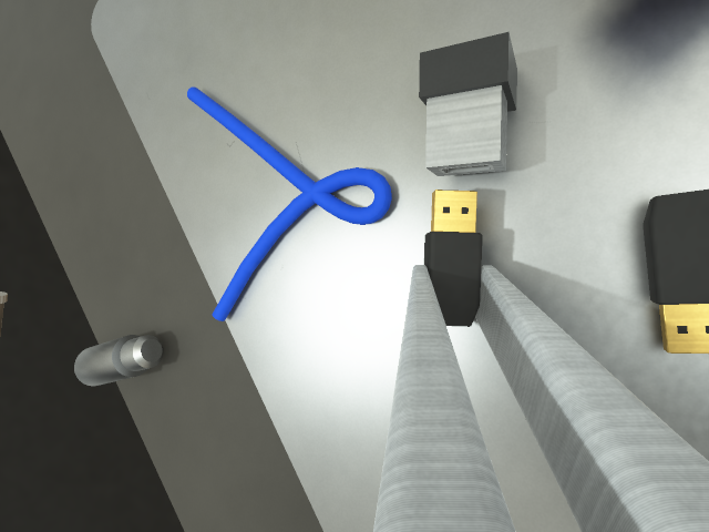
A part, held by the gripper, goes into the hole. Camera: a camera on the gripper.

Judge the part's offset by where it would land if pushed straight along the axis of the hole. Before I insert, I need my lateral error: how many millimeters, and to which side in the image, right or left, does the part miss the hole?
3.2 mm, left
